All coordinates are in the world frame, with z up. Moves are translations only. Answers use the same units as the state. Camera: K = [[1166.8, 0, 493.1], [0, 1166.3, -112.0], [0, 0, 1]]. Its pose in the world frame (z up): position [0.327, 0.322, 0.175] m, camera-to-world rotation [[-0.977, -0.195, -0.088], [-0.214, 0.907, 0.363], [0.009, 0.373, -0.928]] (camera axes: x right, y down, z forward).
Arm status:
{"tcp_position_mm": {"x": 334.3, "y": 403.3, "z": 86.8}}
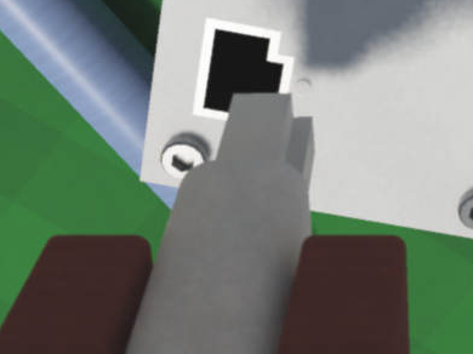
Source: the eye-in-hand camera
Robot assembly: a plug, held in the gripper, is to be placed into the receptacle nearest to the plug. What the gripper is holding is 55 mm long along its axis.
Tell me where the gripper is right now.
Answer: {"x": 334.3, "y": 403.3, "z": 86.8}
